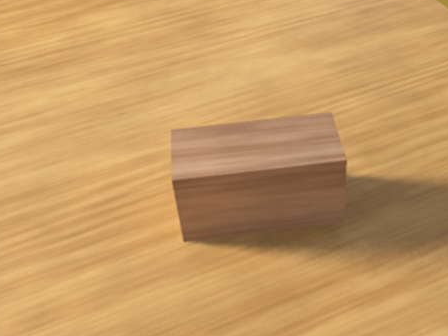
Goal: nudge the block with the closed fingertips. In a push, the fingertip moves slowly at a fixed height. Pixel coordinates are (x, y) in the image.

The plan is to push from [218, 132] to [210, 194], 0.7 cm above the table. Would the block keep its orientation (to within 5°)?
No.
